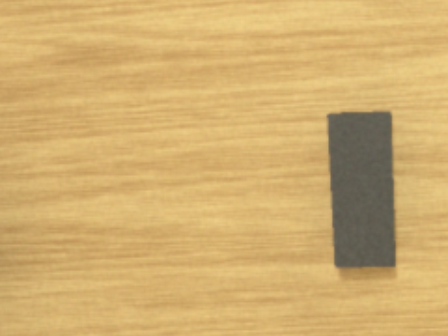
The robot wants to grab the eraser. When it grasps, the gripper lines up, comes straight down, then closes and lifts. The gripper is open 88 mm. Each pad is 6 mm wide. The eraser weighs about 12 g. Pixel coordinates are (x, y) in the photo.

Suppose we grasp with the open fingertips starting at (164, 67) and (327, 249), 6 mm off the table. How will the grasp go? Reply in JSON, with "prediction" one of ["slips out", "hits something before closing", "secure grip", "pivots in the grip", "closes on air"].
{"prediction": "hits something before closing"}
